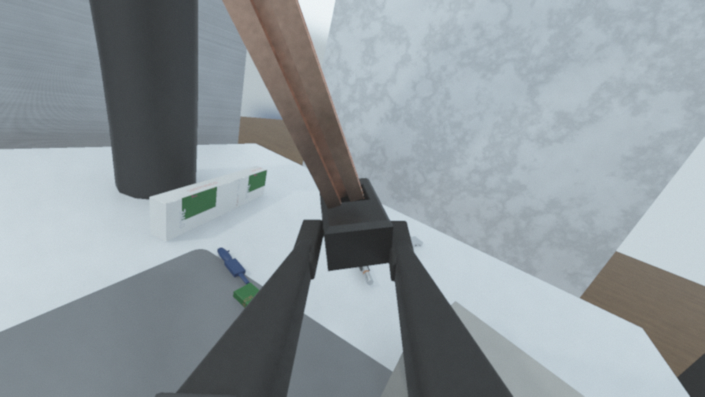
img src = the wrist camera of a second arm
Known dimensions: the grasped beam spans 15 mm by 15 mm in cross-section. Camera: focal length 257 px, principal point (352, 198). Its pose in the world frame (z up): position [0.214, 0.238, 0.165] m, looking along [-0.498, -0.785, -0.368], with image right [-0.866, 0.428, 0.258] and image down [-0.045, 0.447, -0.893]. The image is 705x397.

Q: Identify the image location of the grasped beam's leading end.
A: (343, 191)
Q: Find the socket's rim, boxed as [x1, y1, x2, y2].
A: [330, 183, 369, 202]
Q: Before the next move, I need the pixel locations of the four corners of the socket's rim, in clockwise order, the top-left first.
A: (330, 186), (362, 183), (369, 199), (333, 202)
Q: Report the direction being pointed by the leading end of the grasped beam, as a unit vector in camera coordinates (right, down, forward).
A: [0.27, 0.68, 0.68]
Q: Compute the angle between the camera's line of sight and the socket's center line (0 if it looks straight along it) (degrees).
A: 61.3
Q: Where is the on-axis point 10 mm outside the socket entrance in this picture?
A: (348, 172)
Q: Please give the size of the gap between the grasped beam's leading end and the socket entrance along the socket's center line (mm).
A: 6
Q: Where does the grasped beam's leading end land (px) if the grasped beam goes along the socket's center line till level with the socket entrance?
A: (344, 203)
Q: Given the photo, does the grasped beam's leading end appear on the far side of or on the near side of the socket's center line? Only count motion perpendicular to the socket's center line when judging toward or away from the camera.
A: Near side
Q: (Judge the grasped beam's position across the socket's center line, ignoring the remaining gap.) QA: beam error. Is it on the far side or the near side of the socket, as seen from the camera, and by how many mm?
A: Near side, 10 mm
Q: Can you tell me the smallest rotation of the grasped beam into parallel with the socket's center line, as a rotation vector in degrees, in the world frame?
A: [7, -20, -2]
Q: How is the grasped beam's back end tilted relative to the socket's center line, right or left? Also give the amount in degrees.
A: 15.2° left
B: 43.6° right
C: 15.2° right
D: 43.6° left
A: A
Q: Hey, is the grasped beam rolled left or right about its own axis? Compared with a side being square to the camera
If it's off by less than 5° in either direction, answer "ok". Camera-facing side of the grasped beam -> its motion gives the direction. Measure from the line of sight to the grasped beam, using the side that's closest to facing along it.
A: Left
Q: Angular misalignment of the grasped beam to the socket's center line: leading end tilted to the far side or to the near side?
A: Far side
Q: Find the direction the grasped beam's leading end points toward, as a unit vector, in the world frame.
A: [-0.60, -0.12, -0.79]
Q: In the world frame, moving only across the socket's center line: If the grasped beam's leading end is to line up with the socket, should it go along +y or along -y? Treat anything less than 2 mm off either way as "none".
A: -y
